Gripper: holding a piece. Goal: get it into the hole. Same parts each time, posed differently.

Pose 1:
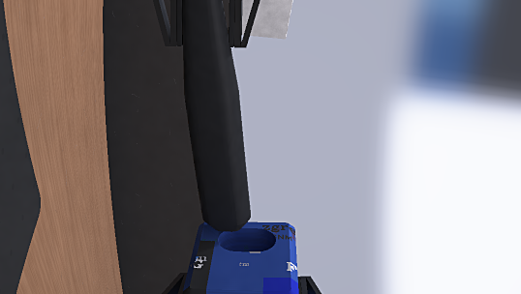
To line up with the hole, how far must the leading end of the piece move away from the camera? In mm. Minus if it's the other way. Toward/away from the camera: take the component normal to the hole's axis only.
-7.1

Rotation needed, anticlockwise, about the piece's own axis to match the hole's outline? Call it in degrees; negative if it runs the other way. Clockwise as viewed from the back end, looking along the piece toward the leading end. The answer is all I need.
7.7

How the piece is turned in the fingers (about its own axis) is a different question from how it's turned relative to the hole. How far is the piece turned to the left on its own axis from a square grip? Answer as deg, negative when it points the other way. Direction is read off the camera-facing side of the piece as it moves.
7.7
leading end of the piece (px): (228, 226)
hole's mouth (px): (246, 239)
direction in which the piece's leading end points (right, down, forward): [0.05, 0.92, 0.39]

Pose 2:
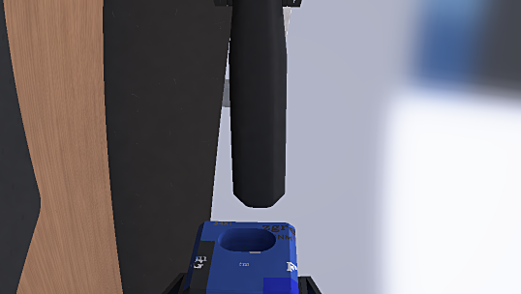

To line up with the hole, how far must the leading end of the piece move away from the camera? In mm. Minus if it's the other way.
-3.5

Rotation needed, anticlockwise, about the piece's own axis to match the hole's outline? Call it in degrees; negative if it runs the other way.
1.1

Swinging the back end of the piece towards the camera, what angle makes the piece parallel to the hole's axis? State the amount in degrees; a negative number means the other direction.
1.2
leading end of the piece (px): (259, 202)
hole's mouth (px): (246, 239)
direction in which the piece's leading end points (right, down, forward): [-0.01, 0.93, 0.37]

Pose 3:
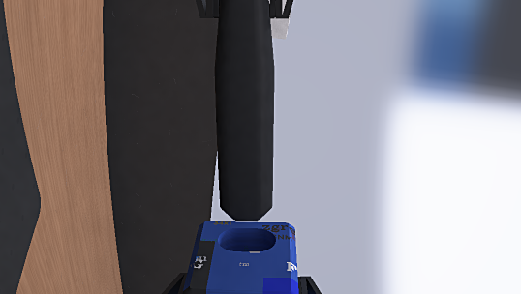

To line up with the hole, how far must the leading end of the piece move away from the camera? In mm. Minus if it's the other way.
0.0

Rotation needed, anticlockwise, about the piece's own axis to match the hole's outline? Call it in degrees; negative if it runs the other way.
0.0

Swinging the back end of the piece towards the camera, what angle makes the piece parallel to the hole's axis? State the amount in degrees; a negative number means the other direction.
0.0
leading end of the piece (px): (246, 215)
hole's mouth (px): (246, 239)
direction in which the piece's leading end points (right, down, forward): [-0.02, 0.92, 0.39]

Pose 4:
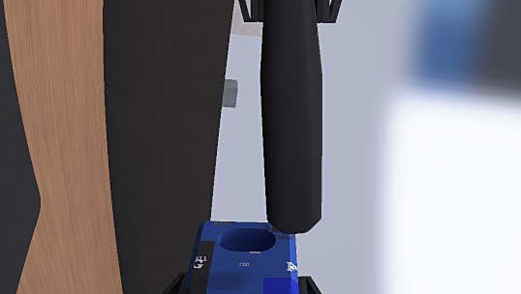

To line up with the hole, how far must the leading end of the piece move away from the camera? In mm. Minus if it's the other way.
6.4

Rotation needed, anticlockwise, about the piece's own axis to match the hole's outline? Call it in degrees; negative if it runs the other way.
-3.9

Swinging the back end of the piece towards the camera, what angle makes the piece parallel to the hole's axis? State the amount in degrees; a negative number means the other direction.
1.6
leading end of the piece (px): (294, 228)
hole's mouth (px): (246, 239)
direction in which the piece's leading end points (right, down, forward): [0.03, 0.93, 0.36]

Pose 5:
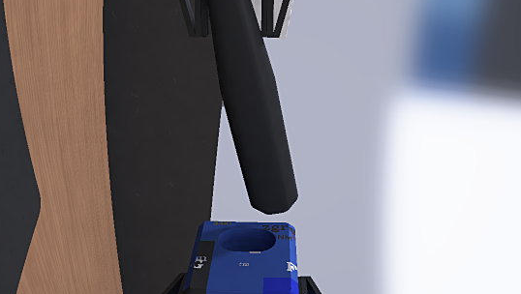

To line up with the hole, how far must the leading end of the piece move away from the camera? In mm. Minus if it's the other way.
-11.3

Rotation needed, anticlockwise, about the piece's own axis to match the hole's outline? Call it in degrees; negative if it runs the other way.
0.0

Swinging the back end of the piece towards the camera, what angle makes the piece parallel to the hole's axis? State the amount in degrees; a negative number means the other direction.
-6.2

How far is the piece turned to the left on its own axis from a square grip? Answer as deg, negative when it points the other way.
-0.6
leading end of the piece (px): (276, 207)
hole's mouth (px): (246, 239)
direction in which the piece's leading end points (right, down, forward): [0.17, 0.86, 0.48]

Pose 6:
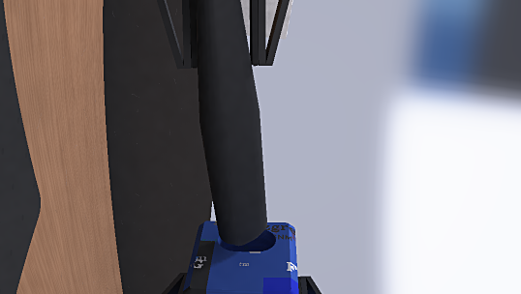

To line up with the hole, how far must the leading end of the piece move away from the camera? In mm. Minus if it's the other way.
-0.4

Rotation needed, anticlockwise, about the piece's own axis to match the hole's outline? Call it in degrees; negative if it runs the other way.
-34.0

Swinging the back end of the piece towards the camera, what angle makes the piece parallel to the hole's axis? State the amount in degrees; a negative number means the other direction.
-12.6

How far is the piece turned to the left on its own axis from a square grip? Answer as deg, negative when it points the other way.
-25.3
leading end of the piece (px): (244, 236)
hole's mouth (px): (246, 239)
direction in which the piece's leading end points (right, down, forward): [0.03, 0.81, 0.58]

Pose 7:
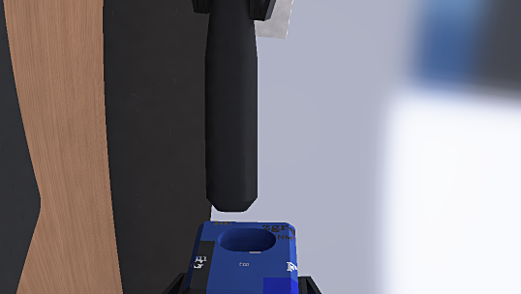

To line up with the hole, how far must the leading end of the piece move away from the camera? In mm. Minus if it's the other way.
-3.3

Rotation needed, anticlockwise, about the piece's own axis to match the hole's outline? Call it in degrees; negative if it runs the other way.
0.1

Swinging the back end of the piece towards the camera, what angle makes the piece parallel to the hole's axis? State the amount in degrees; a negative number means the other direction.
16.8
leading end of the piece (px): (231, 209)
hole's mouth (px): (246, 239)
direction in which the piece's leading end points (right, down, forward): [-0.01, 0.99, 0.10]

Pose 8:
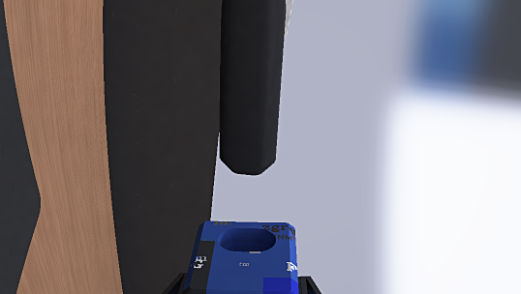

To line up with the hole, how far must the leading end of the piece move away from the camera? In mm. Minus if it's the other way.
1.7

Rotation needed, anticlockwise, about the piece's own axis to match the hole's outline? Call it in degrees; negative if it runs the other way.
4.6

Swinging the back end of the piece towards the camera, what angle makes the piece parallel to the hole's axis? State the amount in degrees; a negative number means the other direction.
-4.0
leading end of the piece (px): (247, 169)
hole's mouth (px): (246, 239)
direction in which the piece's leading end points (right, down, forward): [-0.06, 0.89, 0.45]
